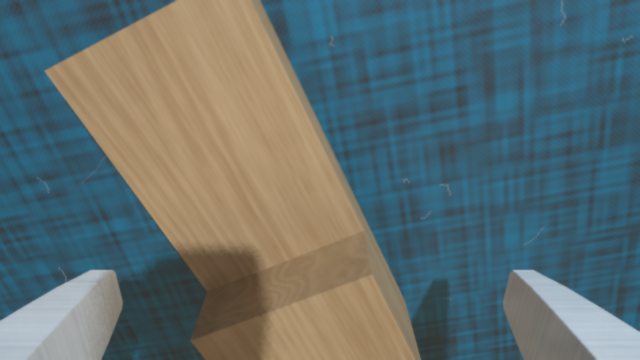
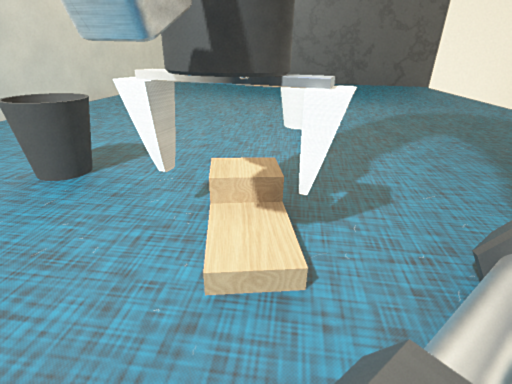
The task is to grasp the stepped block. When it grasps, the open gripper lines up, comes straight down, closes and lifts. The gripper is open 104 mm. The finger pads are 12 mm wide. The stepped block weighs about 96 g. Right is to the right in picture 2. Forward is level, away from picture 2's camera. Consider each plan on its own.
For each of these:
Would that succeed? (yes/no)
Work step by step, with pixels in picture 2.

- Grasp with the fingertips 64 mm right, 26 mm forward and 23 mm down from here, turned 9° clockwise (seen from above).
Open fingertips: (256, 182) and (373, 209)
Their height above the table: 12 mm
Way in: a finger hits the stepped block at (255, 157).
Answer: no

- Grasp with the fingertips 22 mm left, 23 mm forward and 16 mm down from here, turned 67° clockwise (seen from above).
Open fingertips: (212, 164) and (199, 218)
Their height above the table: 19 mm
Way in: clear.
The fingers overlap it by 17 mm from their tips.
Width at the pads: 45 mm
Once gripped, the pads press on it head-on.
Weight: about 96 g
Center of mass: (247, 206), 38 mm horizontally from the middle of where it's gripped
The pads can hold that.
Answer: yes

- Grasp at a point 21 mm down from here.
Open fingertips: (172, 194) and (298, 217)
Their height above the table: 14 mm
Way in: clear.
The fingers overlap it by 22 mm from their tips.
They meet a corner or a slope.
That's too steep for friction to hold.
Answer: no

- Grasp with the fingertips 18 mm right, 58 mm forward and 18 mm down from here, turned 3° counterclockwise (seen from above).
Open fingertips: (204, 167) and (310, 181)
Their height above the table: 17 mm
Way in: clear.
The fingers overlap it by 19 mm from their tips.
They meet a corner or a slope.
That's too steep for friction to hold.
Answer: no

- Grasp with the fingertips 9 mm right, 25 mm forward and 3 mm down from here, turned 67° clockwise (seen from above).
Open fingertips: (243, 151) and (245, 199)
Their height above the table: 33 mm
Way in: clear.
The fingers overlap it by 4 mm from their tips.
Width at the pads: 45 mm
Once gripped, the pads press on it head-on.
Weight: about 96 g
Center of mass: (247, 206), 27 mm horizontally from the middle of where it's gripped
The pads can hold that.
Answer: yes

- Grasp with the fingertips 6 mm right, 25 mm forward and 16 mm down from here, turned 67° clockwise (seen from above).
Open fingertips: (240, 164) and (240, 216)
Their height above the table: 20 mm
Way in: clear.
The fingers overlap it by 16 mm from their tips.
Width at the pads: 46 mm
Once gripped, the pads press on it head-on.
Weight: about 96 g
Center of mass: (247, 206), 27 mm horizontally from the middle of where it's gripped
The pads can hold that.
Answer: yes

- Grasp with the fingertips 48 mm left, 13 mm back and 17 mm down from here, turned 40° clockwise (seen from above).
Open fingertips: (147, 181) and (186, 244)
Their height above the table: 19 mm
Way in: clear.
Between the pads: nothing. They close 28 mm to the side of it.
Answer: no

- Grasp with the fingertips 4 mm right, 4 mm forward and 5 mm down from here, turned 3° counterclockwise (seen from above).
Open fingertips: (175, 175) and (306, 194)
Their height above the table: 30 mm
Way in: clear.
The fingers overlap it by 6 mm from their tips.
They meet a corner or a slope.
That's too steep for friction to hold.
Answer: no
